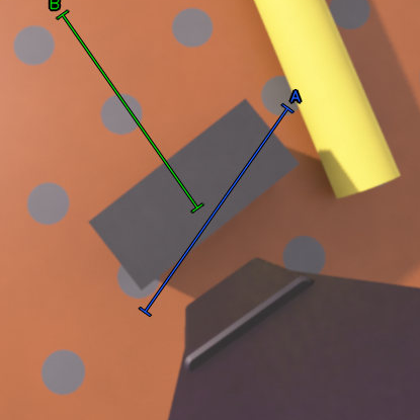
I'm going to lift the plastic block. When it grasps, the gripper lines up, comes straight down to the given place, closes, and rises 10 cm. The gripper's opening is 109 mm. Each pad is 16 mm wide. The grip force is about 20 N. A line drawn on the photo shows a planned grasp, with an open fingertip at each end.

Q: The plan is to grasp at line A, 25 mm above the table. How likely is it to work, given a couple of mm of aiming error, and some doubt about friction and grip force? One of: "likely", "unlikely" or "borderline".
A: likely
